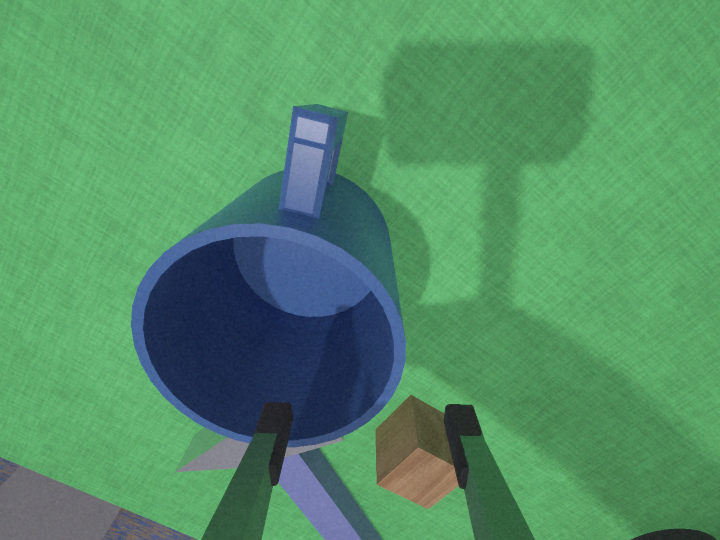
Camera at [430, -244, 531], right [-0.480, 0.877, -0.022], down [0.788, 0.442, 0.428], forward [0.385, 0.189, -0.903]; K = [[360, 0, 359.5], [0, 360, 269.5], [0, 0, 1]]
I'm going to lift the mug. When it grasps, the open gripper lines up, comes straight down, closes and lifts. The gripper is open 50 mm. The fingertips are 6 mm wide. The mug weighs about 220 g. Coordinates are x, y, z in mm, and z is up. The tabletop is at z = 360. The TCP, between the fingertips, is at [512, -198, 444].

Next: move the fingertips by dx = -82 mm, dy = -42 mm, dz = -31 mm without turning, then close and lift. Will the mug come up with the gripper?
No
